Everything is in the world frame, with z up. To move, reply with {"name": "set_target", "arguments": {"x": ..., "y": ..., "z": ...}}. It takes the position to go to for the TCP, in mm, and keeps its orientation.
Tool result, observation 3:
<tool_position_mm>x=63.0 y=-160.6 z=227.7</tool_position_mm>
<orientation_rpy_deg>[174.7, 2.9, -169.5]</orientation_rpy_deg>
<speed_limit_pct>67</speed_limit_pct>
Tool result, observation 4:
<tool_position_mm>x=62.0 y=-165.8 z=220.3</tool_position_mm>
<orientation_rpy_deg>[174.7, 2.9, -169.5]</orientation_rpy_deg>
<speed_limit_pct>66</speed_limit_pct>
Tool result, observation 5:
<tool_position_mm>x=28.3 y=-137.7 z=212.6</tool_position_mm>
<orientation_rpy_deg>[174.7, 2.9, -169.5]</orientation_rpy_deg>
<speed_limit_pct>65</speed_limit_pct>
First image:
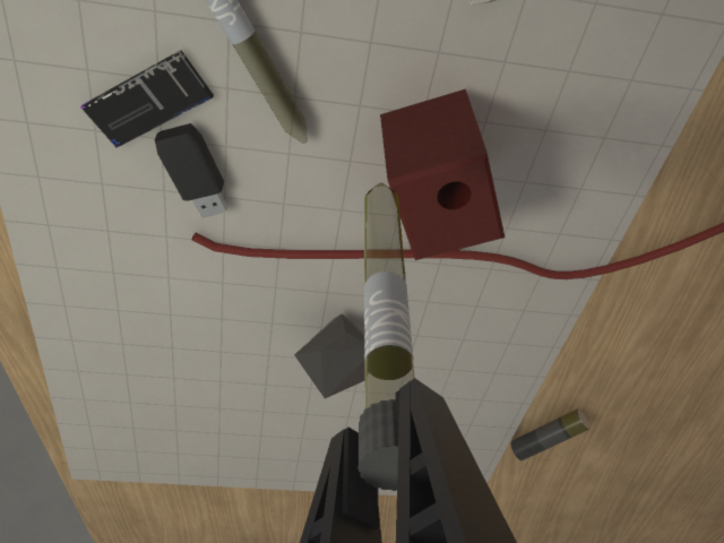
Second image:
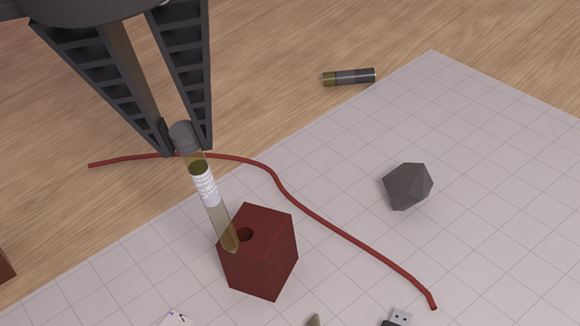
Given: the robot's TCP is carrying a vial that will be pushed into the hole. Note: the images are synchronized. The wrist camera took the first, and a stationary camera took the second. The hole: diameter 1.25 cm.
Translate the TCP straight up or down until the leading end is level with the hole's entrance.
{"name": "set_target", "arguments": {"x": 28.3, "y": -137.7, "z": 178.9}}

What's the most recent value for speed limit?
65%

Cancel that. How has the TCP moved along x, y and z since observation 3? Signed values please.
x=-34.7 y=22.9 z=-15.1

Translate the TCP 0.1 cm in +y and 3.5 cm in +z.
{"name": "set_target", "arguments": {"x": 28.3, "y": -136.7, "z": 247.6}}
